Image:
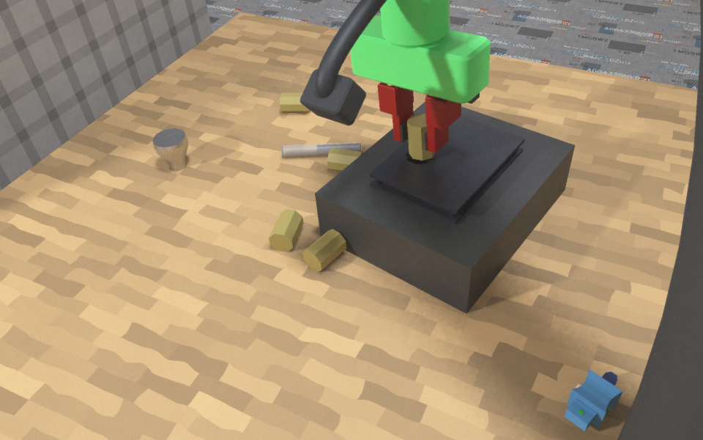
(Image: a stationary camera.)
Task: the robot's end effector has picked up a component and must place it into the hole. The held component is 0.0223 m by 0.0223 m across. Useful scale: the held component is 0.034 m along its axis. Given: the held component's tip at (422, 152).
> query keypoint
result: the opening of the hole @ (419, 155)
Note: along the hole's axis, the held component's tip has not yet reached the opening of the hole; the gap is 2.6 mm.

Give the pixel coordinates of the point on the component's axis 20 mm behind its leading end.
(421, 133)
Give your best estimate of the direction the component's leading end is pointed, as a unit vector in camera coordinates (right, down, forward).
[0.11, 0.76, 0.64]
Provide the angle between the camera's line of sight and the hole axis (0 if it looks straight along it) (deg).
53
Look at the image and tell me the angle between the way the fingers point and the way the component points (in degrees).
0
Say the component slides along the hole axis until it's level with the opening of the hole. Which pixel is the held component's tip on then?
(422, 155)
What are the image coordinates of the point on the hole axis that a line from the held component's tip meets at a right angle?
(419, 153)
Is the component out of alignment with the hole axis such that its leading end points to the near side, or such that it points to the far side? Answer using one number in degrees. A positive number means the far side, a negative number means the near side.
-2
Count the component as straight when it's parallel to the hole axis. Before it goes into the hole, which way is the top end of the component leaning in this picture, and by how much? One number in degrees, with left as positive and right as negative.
3°
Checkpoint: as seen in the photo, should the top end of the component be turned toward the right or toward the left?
right
